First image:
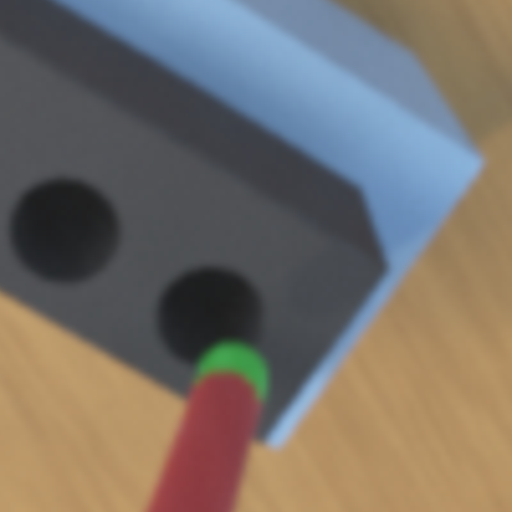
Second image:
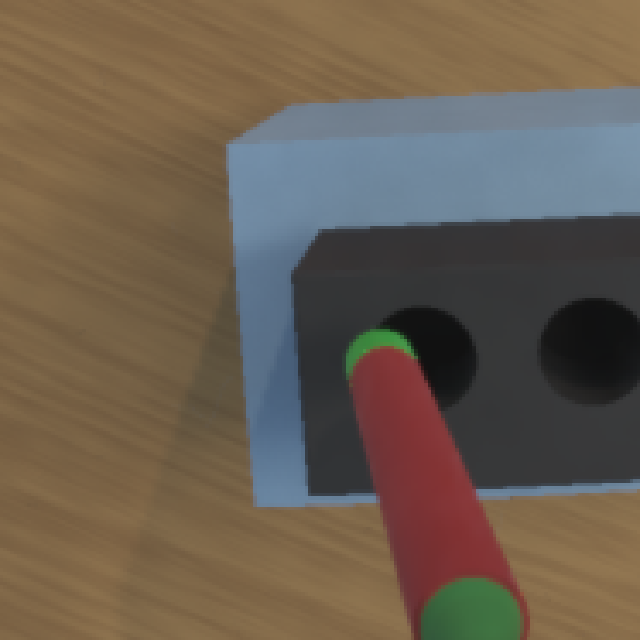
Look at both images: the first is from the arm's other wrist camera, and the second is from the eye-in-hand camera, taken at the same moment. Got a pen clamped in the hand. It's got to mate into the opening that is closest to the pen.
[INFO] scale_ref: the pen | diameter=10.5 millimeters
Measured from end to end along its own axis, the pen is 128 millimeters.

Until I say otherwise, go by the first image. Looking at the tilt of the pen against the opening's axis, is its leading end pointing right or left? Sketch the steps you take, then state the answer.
Leading end at (233, 375)
30 mm back along its center line: (211, 447)
If it were straight, that would be at (237, 462)
The difference has a component of 26.0 px left
At about 7.34 px/mm, that's 26.0 / 7.34 = 3.5 mm
Its tail end leans asin(3.5 / 30) = 7° that way, so its leading end points right
So: Right
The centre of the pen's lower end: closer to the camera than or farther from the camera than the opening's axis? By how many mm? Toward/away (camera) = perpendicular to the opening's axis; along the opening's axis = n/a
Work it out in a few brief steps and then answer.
The first image: leading end at (233, 375), opening at (210, 318)
The second image: leading end at (379, 362), opening at (421, 360)
Let g be the gap along the axis, d the offset away from the first image's camera, and s the offset to the right in the first image
s ≈ 3.3 mm
In the first image it looks 8.8 mm out along the axis: 0.36 g + 0.93 d - 0.02 s = 8.8
In the second image it looks 1.3 mm out along the axis: 0.23 g - 0.65 d + 0.72 s = 1.3
Solving: g = 10.6 mm, d = 5.4 mm
So: 5.4 mm farther
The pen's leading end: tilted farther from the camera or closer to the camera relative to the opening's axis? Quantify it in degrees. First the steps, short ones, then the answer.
Leading end at (233, 375)
30 mm back along its center line: (211, 447)
If it were straight, that would be at (237, 462)
The difference has a component of 15.0 px closer to the camera
At about 6.59 px/mm, that's 15.0 / 6.59 = 2.3 mm
Its tail end leans asin(2.3 / 30) = 4° that way, so its leading end points farther from the camera
So: 4° farther
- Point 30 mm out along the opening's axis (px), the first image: (212, 395)
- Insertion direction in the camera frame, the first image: [0.06, -0.39, 0.92]
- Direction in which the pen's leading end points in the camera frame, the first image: [0.18, -0.32, 0.93]
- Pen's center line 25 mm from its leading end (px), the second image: (393, 402)
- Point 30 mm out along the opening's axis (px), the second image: (412, 410)
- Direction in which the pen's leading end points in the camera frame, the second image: [-0.15, -0.11, 0.98]
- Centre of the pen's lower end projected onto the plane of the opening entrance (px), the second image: (384, 346)
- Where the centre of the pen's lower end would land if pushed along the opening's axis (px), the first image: (232, 349)
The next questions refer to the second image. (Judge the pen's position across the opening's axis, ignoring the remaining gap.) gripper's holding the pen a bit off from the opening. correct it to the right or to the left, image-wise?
to the right
